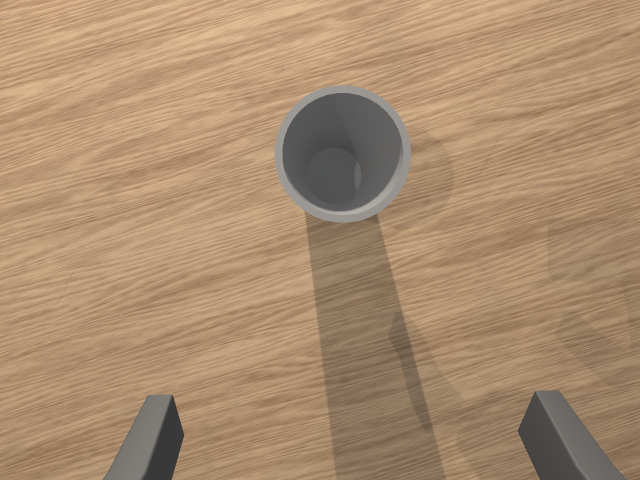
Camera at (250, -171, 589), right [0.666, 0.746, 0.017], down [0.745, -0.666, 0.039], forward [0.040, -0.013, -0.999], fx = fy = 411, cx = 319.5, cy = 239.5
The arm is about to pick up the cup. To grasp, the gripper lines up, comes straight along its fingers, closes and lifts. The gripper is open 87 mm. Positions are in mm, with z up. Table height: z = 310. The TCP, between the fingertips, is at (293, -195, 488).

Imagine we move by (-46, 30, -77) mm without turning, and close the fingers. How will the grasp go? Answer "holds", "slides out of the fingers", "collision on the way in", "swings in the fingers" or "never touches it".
never touches it
